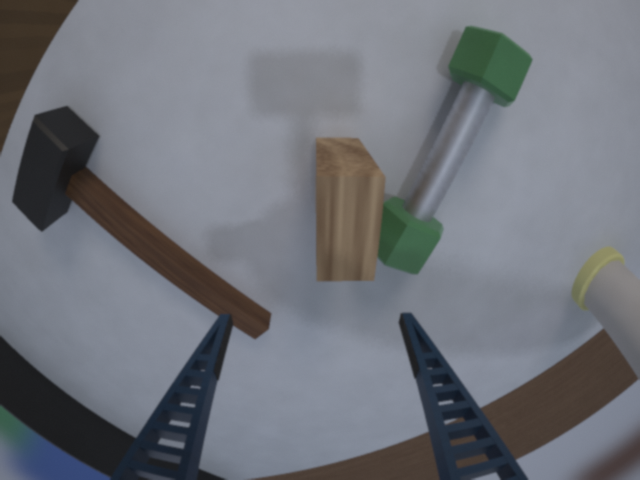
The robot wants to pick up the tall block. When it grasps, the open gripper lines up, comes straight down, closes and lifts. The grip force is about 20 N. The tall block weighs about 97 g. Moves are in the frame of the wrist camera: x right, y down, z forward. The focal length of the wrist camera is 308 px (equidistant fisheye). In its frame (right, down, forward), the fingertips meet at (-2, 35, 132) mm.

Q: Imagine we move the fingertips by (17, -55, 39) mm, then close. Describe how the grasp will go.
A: It's held firmly, and lifts cleanly.

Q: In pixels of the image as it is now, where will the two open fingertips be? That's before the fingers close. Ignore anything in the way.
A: (279, 205) and (411, 205)

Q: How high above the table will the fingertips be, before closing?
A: 63 mm
